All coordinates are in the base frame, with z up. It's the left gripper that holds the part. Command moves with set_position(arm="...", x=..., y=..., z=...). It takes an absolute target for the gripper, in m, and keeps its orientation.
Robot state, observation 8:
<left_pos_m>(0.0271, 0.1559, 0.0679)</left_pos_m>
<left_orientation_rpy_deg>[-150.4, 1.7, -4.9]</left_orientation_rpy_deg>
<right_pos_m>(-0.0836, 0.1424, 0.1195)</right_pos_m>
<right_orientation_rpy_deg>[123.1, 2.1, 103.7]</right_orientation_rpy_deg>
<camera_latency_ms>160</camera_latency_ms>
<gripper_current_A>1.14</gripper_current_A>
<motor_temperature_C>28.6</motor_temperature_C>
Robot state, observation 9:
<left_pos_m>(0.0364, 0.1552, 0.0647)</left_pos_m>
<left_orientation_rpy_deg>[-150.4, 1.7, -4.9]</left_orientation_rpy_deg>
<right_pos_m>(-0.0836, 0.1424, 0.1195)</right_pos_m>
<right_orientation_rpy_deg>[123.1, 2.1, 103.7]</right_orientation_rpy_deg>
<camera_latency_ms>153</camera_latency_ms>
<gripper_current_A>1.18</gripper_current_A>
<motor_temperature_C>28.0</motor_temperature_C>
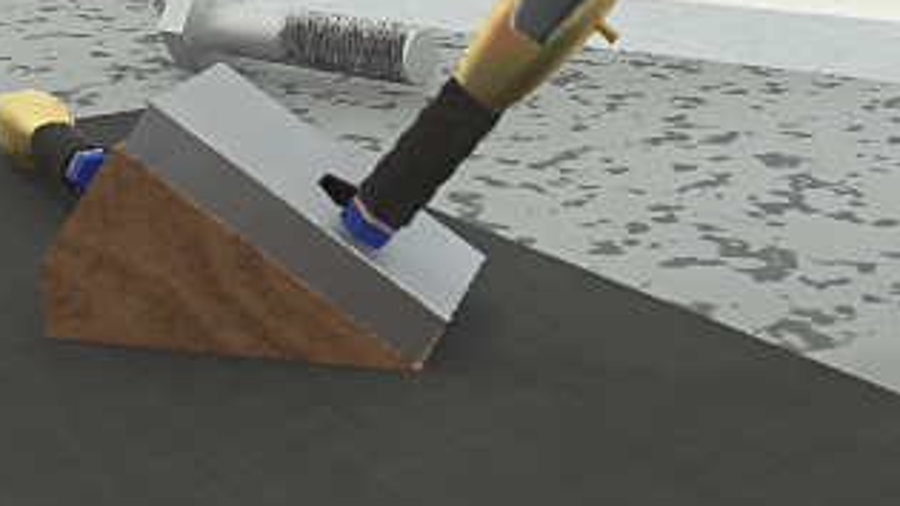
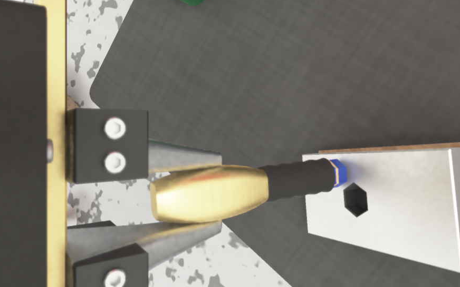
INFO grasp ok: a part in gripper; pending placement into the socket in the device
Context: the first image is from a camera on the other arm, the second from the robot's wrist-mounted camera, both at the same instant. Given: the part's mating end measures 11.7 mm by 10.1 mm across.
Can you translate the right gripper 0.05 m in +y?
set_position(arm="right", x=-0.0836, y=0.1924, z=0.1195)
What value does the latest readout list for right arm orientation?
[123.1, 2.1, 103.7]
